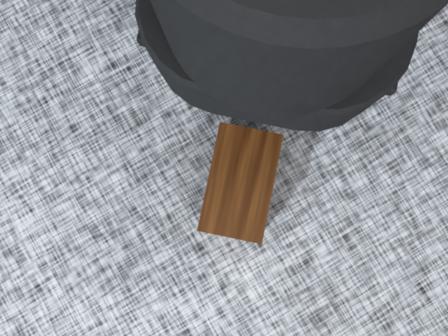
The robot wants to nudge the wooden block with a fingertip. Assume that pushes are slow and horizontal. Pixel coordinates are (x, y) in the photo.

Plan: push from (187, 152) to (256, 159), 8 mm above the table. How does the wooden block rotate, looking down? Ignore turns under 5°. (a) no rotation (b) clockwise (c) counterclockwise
b
